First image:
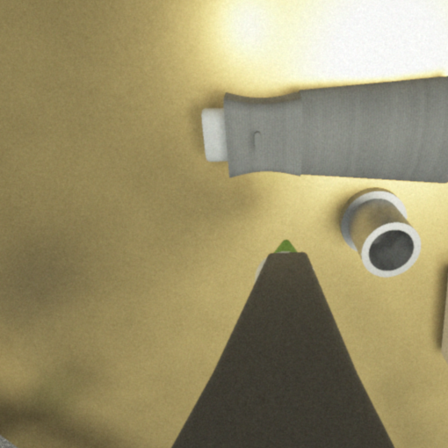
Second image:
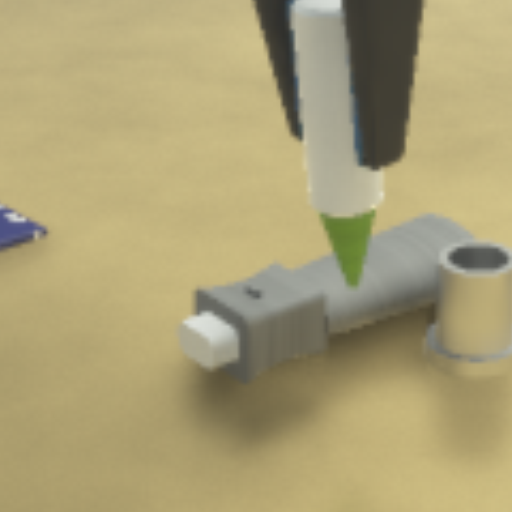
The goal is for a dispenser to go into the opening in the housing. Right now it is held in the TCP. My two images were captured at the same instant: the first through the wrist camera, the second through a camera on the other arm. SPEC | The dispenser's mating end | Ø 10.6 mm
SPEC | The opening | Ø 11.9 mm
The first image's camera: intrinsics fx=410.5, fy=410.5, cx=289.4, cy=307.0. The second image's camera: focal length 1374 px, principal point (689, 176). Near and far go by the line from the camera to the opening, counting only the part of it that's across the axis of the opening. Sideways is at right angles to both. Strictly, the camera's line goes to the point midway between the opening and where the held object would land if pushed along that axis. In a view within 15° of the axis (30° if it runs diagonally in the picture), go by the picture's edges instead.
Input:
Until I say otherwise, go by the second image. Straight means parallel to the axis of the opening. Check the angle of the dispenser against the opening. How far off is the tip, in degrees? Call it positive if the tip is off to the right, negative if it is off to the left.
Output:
+4.1°
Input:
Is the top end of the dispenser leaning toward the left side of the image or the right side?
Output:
Left side
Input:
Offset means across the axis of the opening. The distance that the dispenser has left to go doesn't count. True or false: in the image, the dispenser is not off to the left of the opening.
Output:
False
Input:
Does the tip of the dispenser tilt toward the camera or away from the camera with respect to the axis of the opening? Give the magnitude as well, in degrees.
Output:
Away, 2.6°
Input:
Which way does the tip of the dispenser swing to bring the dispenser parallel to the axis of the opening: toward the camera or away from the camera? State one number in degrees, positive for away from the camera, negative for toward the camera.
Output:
-2.6
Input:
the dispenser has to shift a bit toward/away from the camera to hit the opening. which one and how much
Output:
away, 15.3 mm
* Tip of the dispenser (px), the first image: (286, 243)
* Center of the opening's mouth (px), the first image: (391, 250)
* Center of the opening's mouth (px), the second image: (478, 257)
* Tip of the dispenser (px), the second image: (353, 285)
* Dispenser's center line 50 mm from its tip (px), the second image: (332, 24)
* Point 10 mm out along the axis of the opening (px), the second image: (481, 211)
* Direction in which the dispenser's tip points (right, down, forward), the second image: [-0.04, 0.90, 0.43]
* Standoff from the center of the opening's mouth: 1.6 mm
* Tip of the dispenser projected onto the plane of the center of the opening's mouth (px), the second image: (353, 293)
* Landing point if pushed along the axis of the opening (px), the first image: (285, 240)
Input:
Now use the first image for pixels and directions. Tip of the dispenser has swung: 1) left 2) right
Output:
2
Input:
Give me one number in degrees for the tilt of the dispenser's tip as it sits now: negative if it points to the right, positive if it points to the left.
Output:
-4.0°
